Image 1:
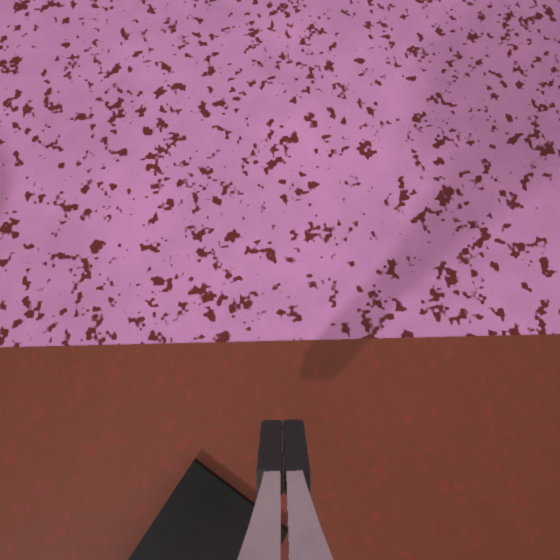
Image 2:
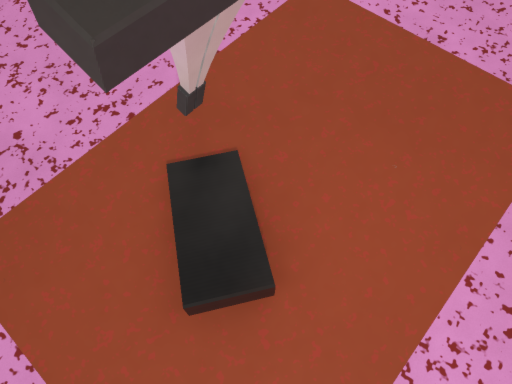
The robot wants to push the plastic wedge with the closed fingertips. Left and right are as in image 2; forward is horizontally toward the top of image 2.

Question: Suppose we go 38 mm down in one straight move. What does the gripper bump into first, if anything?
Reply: The table
